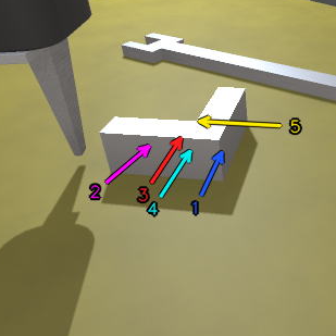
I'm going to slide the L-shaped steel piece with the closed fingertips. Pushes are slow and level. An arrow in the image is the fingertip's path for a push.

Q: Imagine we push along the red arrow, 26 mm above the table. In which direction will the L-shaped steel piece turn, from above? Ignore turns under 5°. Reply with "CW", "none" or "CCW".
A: none
